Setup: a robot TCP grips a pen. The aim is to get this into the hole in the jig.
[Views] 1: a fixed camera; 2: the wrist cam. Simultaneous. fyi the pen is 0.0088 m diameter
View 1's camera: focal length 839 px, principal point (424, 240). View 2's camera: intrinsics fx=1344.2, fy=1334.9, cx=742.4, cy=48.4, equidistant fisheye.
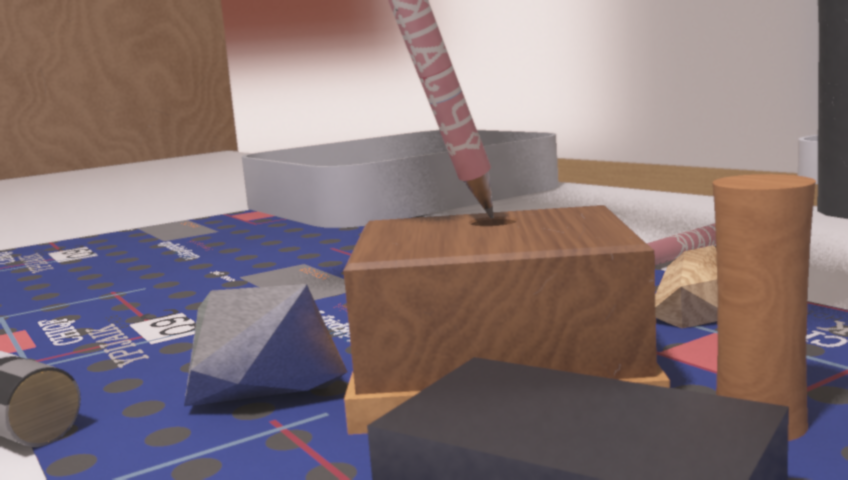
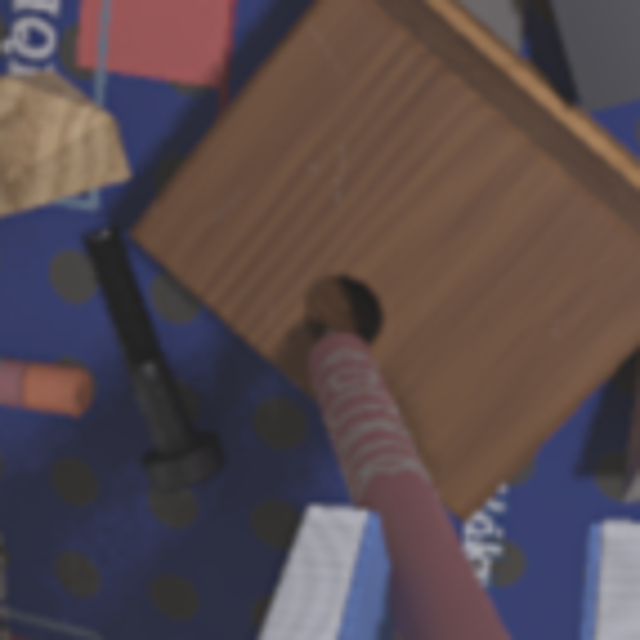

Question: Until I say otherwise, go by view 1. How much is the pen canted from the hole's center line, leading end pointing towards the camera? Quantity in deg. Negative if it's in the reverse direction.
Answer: -15

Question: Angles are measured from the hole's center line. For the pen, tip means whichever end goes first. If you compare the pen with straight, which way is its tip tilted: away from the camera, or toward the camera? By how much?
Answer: Away from the camera, 15 degrees

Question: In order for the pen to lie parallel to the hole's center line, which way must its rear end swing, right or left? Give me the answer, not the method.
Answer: right

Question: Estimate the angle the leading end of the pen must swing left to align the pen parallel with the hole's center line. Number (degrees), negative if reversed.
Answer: 16

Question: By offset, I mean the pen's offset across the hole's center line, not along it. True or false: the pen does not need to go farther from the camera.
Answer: True

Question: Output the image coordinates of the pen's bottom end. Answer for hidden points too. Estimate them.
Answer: (492, 217)

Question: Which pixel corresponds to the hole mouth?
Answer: (493, 221)

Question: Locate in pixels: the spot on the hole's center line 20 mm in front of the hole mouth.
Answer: (489, 144)

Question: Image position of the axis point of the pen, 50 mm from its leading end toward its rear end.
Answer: (423, 39)

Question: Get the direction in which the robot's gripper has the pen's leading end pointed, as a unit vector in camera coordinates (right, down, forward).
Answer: [0.36, 0.84, 0.41]

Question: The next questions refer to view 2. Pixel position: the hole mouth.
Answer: (341, 315)

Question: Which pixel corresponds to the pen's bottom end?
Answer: (328, 331)

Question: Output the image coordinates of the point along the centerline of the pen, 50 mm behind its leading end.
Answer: (382, 470)

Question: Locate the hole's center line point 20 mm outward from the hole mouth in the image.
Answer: (304, 359)

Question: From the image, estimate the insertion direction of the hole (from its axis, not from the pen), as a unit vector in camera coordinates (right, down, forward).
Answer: [-0.04, -0.10, 0.99]

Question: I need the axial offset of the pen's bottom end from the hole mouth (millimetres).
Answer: 0.3 mm

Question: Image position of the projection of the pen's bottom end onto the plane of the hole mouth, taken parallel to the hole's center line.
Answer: (329, 331)

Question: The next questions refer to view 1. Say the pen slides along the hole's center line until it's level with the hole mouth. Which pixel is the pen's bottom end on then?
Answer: (492, 219)

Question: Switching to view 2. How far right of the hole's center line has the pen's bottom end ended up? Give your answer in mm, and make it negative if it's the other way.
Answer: -2.1

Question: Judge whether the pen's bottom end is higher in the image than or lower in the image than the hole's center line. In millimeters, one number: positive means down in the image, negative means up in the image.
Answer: 2.5

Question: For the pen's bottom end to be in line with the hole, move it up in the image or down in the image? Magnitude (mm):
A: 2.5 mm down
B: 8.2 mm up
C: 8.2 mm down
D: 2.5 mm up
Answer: D
